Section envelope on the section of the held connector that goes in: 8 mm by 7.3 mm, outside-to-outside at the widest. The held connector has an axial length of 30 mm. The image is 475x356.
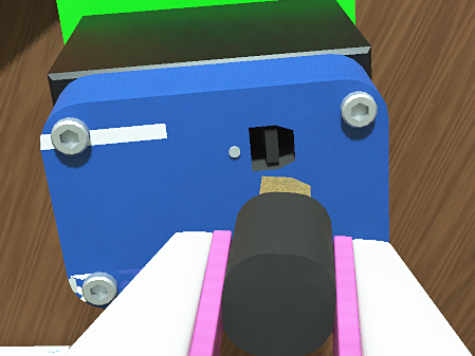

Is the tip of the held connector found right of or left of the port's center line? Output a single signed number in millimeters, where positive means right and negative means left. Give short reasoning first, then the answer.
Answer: Tip at (285, 201), port at (272, 147)
Gap along the axis ≈ 20.6 mm
Pushed straight in, it lands at (273, 146)
Its miss has a component of 1.0 px right
Scale that way ≈ 5.67 px/mm
Offset = 1.0 / 5.67 = 0.2 mm
Answer: 0.2
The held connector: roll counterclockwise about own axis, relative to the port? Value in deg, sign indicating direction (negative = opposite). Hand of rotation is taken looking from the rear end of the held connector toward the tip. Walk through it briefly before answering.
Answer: Across its tip, its midline runs from (261, 199) to (309, 202)
Matched to the port, that would run from (261, 202) to (309, 199)
So it's rolled about 6° clockwise
Answer: -6
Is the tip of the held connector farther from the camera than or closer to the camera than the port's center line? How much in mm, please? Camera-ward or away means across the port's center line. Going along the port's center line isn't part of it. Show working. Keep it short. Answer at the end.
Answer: Tip at (285, 201), port at (272, 147)
Gap along the axis ≈ 20.6 mm
Pushed straight in, it lands at (273, 146)
Its miss has a component of 0.8 px closer to the camera
Scale that way ≈ 5.16 px/mm
Offset = 0.8 / 5.16 = 0.2 mm
Answer: Closer, 0.2 mm
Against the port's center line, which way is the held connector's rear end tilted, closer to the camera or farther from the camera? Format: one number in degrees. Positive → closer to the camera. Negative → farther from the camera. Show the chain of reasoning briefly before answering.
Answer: Tip at (285, 201)
20 mm back along its center line: (281, 265)
If it were straight, that would be at (301, 274)
The difference has a component of 12.3 px closer to the camera
At about 6.68 px/mm, that's 12.3 / 6.68 = 1.8 mm
Its rear end leans asin(1.8 / 20) = 5° that way, so its tip points farther from the camera
Answer: 5
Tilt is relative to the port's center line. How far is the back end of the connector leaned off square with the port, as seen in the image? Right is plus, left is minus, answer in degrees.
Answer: -7°
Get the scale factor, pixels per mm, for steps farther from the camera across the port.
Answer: 5.2
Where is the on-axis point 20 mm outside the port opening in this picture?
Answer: (284, 200)
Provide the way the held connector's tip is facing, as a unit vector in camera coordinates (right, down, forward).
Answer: [0.01, -0.33, 0.94]
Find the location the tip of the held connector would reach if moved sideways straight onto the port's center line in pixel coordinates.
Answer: (284, 202)
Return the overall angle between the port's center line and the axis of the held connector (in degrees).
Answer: 8°
